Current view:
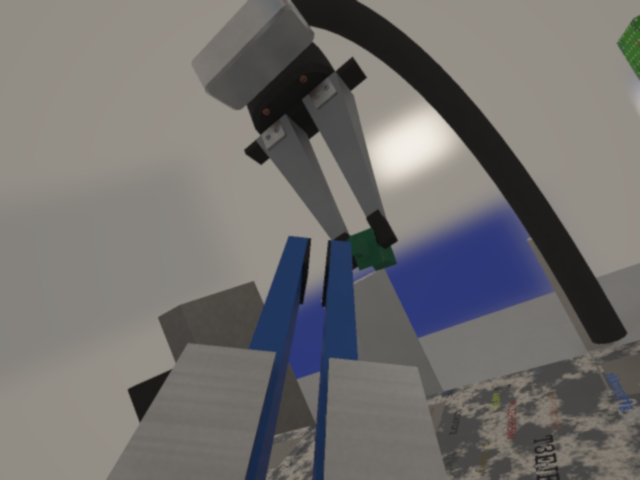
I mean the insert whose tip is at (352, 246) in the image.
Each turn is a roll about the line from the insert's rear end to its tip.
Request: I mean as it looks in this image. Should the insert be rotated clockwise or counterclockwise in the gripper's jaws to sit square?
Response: Counterclockwise
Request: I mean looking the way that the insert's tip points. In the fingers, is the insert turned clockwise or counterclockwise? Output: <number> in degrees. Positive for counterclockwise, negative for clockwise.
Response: 13
